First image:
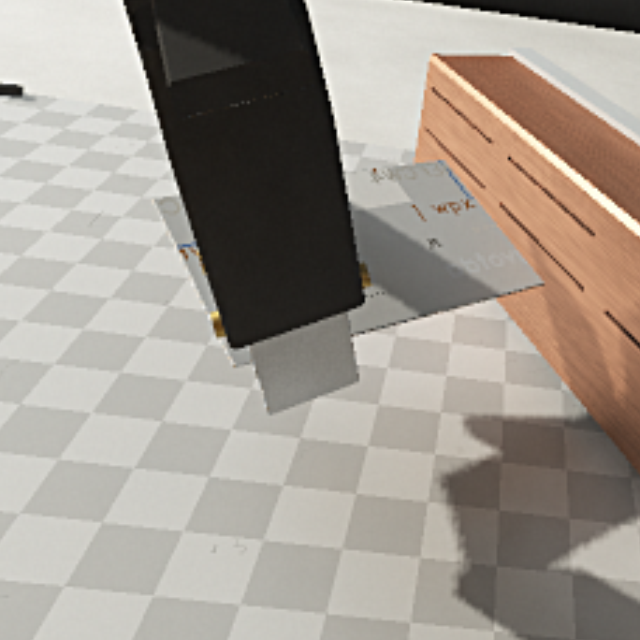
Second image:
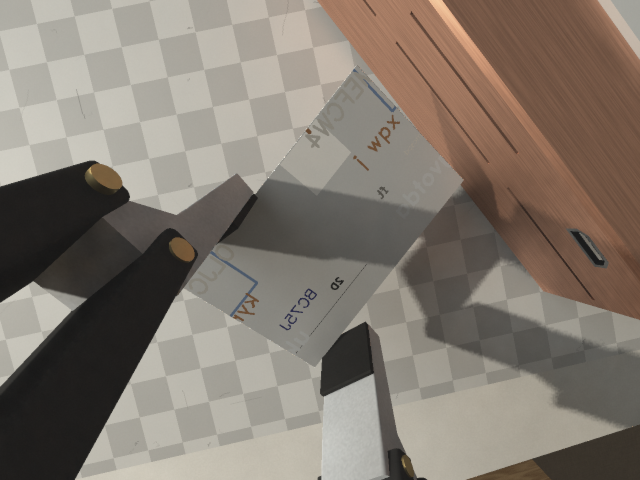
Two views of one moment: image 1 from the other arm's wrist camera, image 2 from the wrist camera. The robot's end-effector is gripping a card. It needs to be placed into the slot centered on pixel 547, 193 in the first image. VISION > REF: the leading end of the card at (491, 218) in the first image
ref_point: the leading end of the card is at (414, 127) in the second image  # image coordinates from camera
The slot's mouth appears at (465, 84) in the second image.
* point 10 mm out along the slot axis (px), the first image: (517, 195)
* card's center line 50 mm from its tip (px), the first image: (334, 249)
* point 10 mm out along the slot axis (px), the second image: (439, 105)
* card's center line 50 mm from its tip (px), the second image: (320, 245)
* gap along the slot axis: 17 mm
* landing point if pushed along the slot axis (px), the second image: (455, 93)
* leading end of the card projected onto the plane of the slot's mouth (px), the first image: (543, 214)
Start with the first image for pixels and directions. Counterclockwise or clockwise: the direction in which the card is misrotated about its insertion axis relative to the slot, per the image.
clockwise
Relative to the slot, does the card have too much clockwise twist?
Yes.
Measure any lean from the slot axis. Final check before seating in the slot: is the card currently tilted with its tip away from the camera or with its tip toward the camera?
It is tilted with its tip 11° away from the camera.
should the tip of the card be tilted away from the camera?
no
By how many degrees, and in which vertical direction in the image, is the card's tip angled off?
5° up
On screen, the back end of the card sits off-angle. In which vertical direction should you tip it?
Up
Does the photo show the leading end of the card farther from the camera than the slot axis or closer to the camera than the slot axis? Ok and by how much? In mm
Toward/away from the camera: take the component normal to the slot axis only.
farther, 3 mm
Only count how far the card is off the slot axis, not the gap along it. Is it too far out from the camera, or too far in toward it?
Too far out from the camera, 3 mm.
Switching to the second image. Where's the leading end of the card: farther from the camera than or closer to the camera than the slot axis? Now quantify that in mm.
farther, 7 mm
